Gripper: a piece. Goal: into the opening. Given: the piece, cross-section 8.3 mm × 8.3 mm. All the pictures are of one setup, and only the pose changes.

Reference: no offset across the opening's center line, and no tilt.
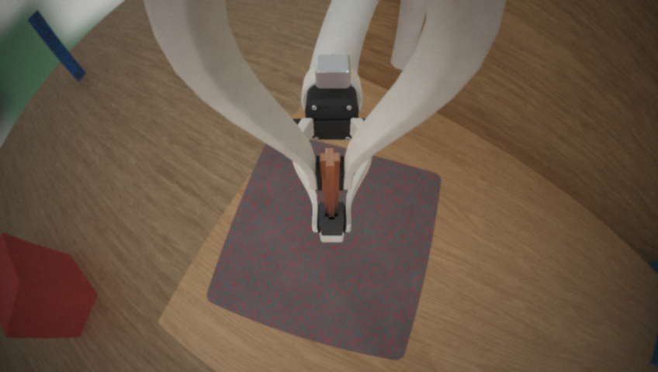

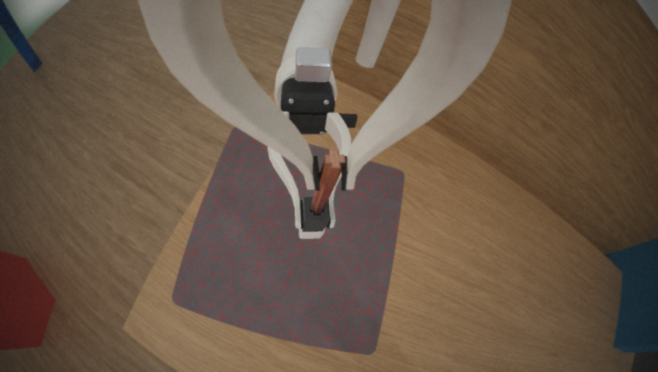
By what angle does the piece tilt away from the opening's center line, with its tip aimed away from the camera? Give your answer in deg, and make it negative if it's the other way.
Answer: 1.6
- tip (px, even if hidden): (317, 208)
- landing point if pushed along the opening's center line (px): (317, 208)

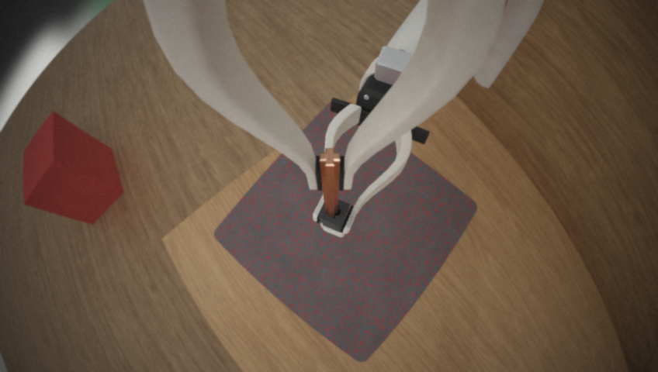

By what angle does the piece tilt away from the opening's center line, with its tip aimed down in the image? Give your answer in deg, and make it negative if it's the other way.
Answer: 5.0
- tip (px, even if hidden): (331, 211)
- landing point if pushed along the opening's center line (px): (331, 211)

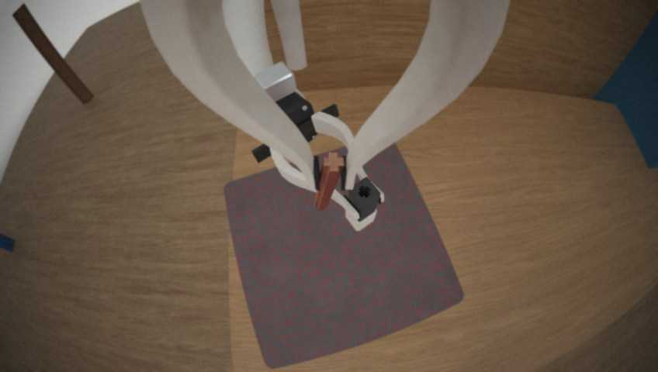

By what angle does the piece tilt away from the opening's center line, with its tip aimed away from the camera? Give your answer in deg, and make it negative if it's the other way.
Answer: 7.3
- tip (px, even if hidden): (320, 204)
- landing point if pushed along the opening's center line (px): (321, 206)

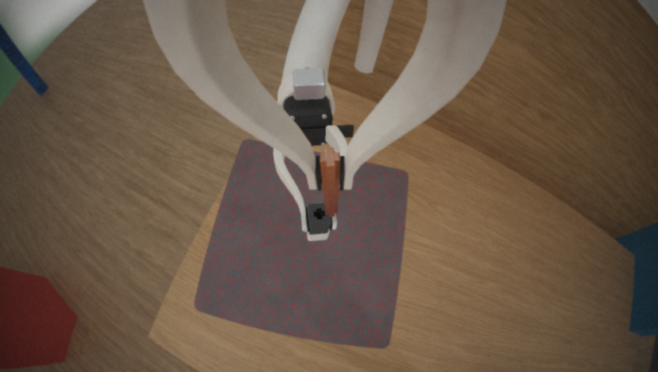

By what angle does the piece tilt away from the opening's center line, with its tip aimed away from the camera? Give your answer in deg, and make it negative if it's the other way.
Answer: 1.6
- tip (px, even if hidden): (331, 211)
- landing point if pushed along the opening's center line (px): (328, 221)
